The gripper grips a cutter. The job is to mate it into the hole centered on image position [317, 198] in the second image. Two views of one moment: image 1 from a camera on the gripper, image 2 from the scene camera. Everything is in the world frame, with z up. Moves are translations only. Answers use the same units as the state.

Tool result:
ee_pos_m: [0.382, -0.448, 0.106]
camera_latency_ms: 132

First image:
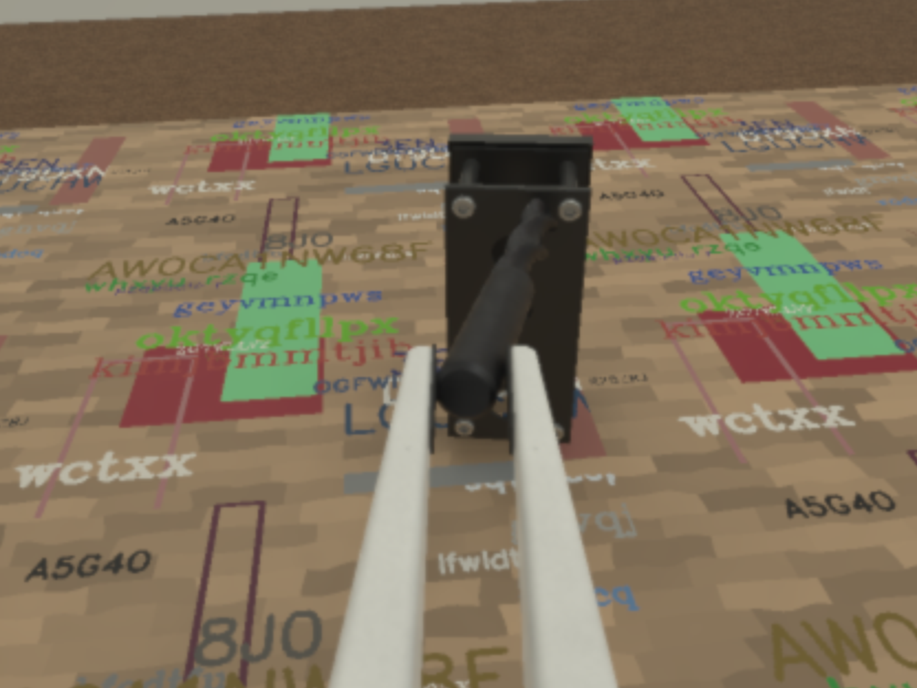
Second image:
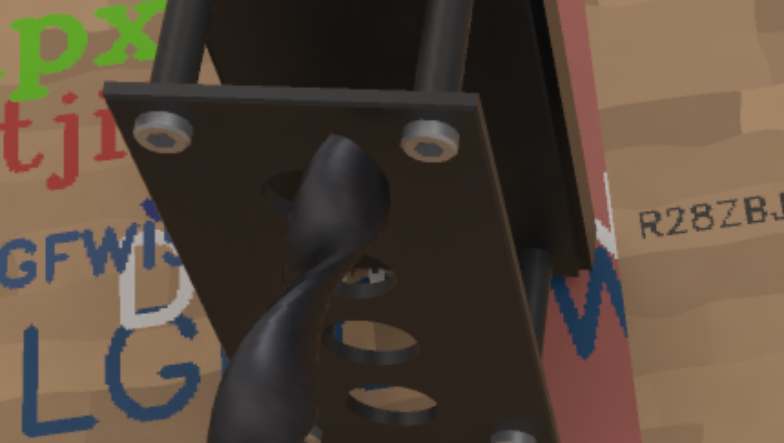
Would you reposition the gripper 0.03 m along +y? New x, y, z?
[0.382, -0.418, 0.106]
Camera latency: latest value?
132 ms
